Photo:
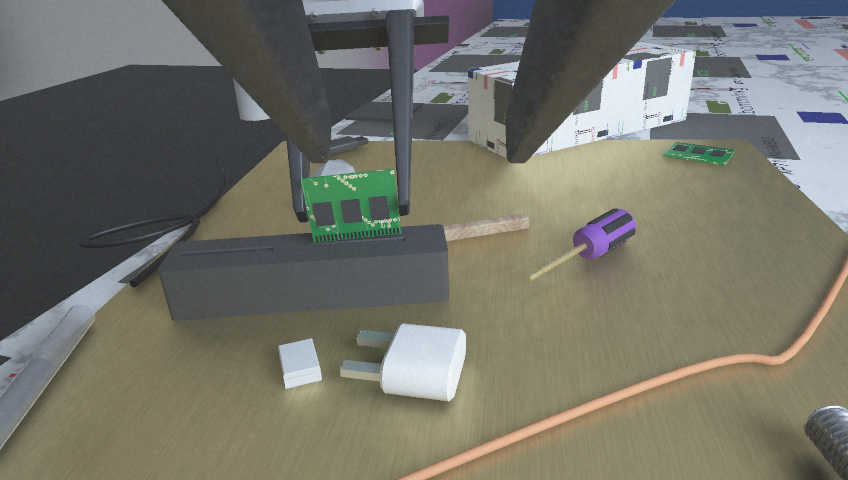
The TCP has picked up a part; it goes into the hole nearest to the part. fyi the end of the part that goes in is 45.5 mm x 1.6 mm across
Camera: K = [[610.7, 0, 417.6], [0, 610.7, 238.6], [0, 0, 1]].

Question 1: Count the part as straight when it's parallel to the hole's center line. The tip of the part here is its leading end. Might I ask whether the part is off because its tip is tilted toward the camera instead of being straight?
No
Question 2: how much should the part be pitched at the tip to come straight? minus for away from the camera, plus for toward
+4°
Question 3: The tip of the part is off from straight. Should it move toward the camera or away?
toward
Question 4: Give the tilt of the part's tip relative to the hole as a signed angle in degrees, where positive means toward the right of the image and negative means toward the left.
+3°
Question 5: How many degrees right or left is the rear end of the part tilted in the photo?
3° left.
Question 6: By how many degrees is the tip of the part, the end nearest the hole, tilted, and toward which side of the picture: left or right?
3° to the right
